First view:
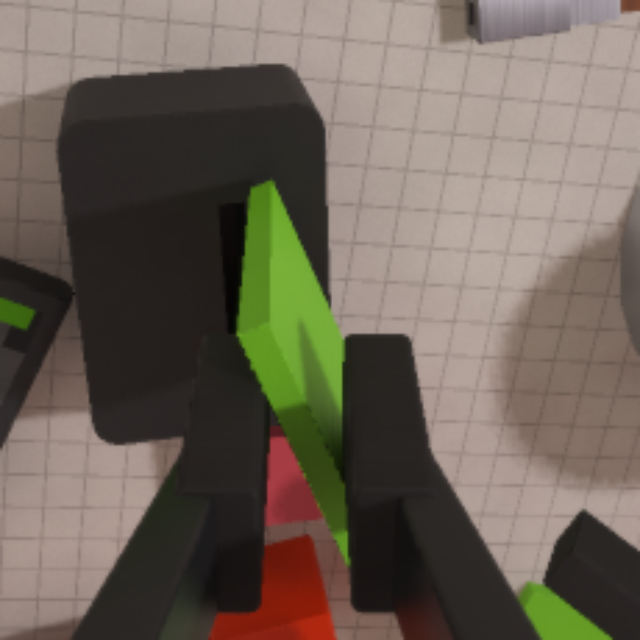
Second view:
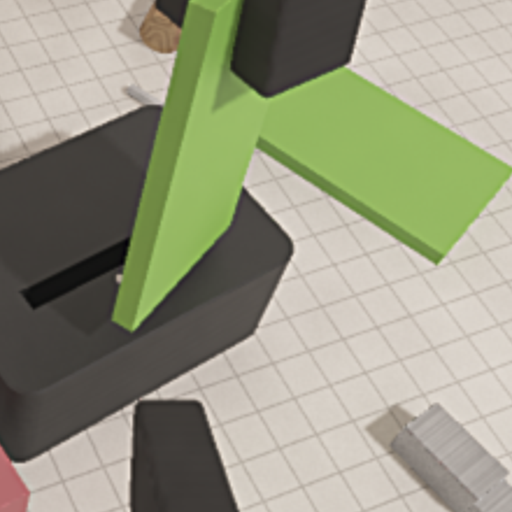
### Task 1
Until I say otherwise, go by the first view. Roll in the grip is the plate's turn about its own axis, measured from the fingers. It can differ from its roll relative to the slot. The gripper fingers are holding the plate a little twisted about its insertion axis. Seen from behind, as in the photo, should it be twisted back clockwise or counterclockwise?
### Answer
Clockwise
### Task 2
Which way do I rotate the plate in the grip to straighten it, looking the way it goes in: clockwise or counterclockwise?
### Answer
clockwise
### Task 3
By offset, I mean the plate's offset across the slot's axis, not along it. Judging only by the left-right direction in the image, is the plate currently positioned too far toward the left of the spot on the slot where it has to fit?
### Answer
No
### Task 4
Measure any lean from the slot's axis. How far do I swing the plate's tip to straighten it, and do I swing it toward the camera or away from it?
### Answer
7°, toward the camera
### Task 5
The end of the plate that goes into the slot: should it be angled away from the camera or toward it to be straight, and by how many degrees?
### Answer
Toward the camera, 7°
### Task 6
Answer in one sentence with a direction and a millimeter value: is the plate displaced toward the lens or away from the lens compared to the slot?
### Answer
It is displaced 5 mm toward the lens.
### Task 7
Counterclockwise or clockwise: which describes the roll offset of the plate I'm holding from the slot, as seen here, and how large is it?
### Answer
Counterclockwise, 20°.
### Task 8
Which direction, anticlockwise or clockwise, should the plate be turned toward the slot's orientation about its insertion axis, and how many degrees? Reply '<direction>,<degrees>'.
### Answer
clockwise,20
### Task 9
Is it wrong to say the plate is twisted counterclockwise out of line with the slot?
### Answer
No
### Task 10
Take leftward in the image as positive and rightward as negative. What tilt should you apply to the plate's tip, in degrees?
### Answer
6°
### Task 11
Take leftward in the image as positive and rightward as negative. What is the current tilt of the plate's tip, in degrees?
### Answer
-6°
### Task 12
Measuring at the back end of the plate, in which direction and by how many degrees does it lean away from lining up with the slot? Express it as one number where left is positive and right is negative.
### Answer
+6°
